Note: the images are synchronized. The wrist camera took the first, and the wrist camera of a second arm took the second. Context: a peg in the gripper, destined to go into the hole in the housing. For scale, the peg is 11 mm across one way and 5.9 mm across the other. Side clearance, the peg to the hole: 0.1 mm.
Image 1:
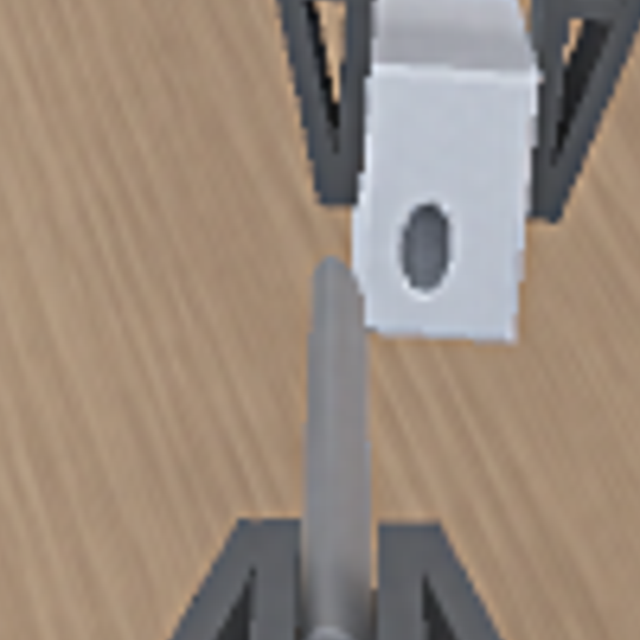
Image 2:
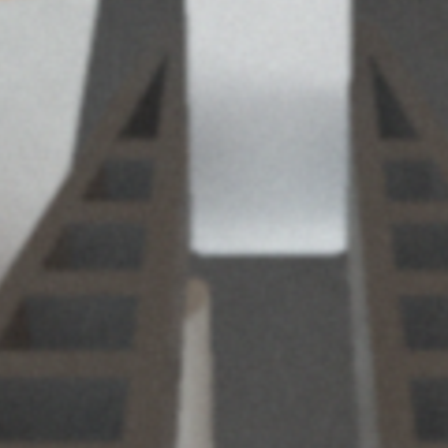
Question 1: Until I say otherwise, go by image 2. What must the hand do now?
Roll the peg 15.5° clockwise, as seen from its rear end. Shift the peg 11 mm to the right. Then guide it straight in.
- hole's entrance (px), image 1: (426, 250)
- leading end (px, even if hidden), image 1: (338, 301)
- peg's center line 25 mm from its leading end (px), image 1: (337, 384)
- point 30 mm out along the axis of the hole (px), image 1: (435, 336)
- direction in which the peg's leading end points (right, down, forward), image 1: [0.01, -0.27, 0.96]
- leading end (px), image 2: (186, 298)
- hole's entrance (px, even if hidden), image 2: (257, 165)
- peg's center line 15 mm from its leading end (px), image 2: (189, 382)
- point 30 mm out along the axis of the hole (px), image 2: (257, 339)
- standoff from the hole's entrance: 22 mm
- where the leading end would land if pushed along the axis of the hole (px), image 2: (183, 167)
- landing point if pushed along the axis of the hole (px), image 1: (338, 239)
